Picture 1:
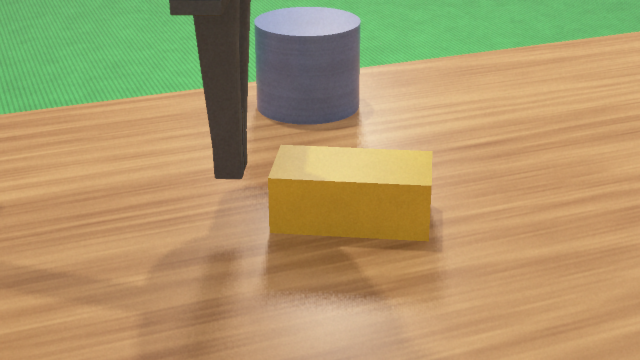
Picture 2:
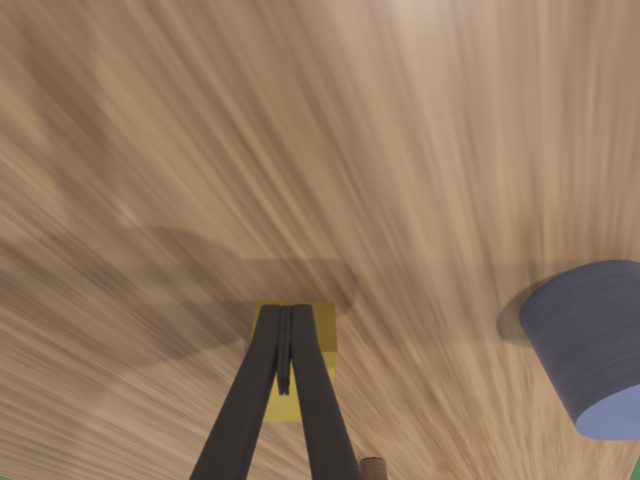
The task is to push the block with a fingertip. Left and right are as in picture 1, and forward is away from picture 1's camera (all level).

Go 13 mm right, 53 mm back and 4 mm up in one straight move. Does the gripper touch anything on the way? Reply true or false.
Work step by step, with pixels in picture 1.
Path of the gripper's tip: [231, 169] to [253, 215]
Height above the table: 23 mm to 27 mm
Nothing is in the way.
Answer: false
